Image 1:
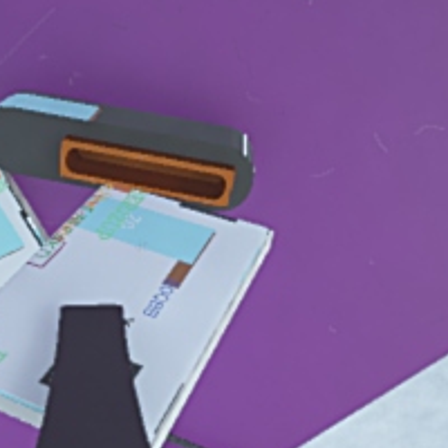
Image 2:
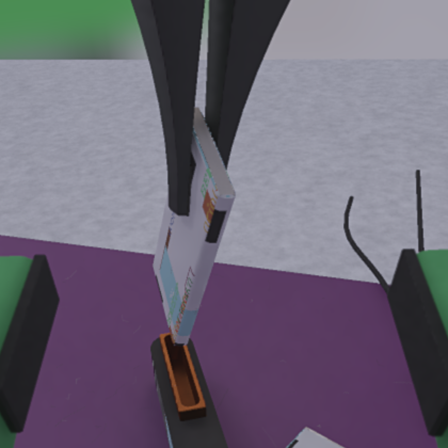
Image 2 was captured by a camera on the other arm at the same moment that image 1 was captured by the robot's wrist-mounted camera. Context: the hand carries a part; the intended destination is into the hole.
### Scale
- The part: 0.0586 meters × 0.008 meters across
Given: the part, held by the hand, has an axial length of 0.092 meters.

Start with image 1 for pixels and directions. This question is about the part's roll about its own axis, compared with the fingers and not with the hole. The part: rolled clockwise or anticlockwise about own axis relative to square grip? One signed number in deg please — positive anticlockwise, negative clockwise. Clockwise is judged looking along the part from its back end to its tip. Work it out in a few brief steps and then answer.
Across its tip, its midline runs from (104, 190) to (269, 238)
Square in the fingers, that would run from (104, 190) to (269, 238)
So it's rolled about 0°
So: 0
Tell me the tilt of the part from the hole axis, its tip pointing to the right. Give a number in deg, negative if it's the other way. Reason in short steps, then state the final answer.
Tip at (183, 213)
50 mm back along its center line: (112, 305)
If it were straight, that would be at (167, 286)
The difference has a component of 46.0 px to the left
At about 3.8 px/mm, that's 46.0 / 3.8 = 12.1 mm
Its back end leans asin(12.1 / 50) = 14° that way, so its tip points to the right
So: 14
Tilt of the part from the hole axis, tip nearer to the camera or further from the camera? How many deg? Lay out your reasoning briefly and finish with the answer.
Tip at (183, 213)
50 mm back along its center line: (112, 305)
If it were straight, that would be at (167, 286)
The difference has a component of 40.2 px further from the camera
At about 3.29 px/mm, that's 40.2 / 3.29 = 12.2 mm
Its back end leans asin(12.2 / 50) = 14° that way, so its tip points nearer to the camera
So: Nearer, 14°
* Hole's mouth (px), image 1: (144, 174)
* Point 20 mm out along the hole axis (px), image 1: (136, 192)
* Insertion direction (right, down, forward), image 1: [0.18, -0.54, 0.82]
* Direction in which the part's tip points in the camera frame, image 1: [0.46, -0.63, 0.63]
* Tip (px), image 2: (169, 302)
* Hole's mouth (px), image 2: (180, 367)
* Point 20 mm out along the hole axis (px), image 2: (177, 338)
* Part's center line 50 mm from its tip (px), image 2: (187, 230)
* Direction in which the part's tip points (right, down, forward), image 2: [-0.19, 0.59, 0.79]
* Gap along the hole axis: 31.3 mm
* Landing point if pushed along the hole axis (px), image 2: (174, 348)
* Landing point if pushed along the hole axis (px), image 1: (190, 181)
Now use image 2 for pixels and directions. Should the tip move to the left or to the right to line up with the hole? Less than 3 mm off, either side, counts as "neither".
neither
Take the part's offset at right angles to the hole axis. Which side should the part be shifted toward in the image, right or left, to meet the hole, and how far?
Right, 2.3 mm
